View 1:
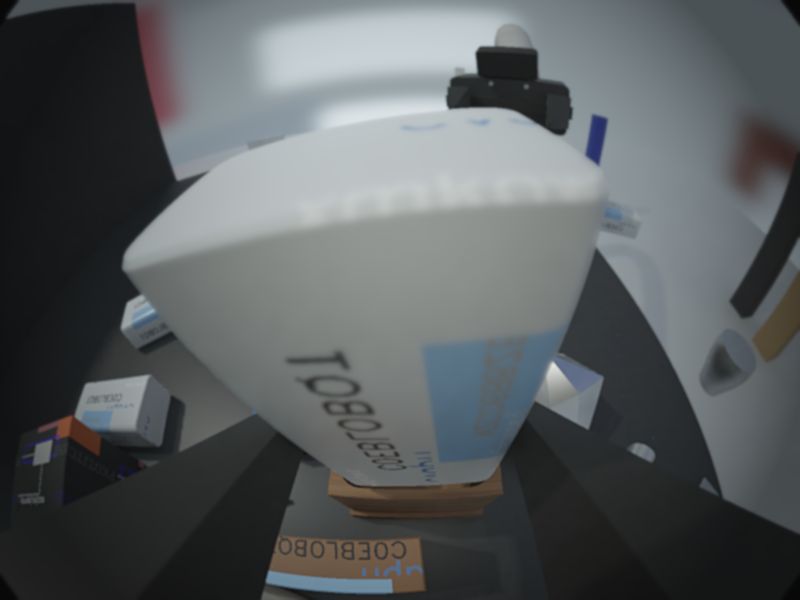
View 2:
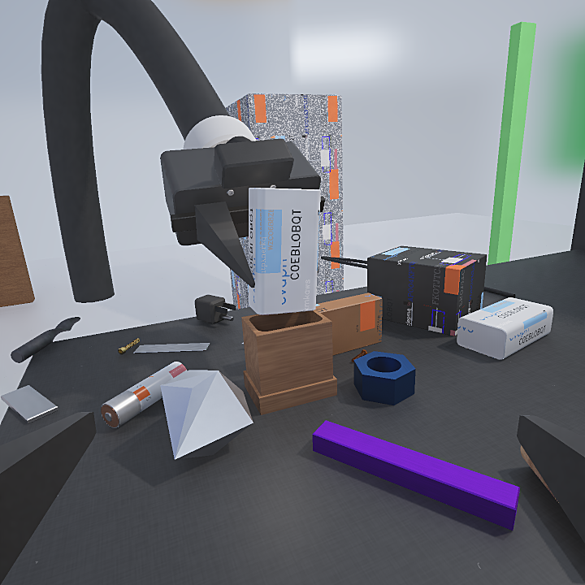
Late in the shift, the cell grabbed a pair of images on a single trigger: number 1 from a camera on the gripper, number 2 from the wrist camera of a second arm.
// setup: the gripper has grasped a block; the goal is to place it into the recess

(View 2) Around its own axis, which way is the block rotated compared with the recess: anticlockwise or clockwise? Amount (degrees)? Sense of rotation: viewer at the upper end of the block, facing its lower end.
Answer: 0°
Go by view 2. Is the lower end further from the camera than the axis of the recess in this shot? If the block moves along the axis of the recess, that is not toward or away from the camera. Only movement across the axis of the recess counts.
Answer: Yes
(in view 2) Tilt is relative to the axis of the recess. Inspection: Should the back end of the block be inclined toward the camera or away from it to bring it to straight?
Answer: The back end should be inclined 3° toward the camera.
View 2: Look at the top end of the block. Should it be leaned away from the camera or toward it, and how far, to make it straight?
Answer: Toward the camera, 3 degrees
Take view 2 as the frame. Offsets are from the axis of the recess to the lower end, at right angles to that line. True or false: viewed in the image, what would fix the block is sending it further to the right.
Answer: True
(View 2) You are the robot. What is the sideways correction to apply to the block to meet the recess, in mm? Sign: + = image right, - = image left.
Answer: +2.0 mm
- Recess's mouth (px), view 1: [415, 442]
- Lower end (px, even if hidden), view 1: [419, 442]
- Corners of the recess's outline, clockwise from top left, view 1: [348, 399], [482, 397], [492, 485], [338, 486]
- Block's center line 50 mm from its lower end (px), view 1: [389, 346]
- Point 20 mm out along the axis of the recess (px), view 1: [414, 418]
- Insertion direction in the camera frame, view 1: [0.06, 0.72, 0.69]
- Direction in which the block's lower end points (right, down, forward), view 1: [0.15, 0.70, 0.70]
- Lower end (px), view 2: [281, 307]
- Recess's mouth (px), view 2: [285, 318]
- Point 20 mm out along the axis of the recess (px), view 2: [283, 291]
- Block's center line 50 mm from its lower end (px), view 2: [283, 236]
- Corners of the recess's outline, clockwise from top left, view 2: [246, 317], [307, 306], [325, 320], [259, 333]
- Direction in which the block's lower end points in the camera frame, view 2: [-0.03, 0.97, 0.24]
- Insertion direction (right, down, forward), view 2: [0.05, 0.95, 0.30]
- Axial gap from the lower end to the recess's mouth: 7.8 mm
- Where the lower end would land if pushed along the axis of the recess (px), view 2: [282, 318]
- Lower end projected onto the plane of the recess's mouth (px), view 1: [419, 449]
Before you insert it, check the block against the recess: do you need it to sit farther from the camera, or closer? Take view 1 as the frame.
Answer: Farther
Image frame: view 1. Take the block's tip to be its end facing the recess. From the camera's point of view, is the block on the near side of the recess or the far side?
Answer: The near side.
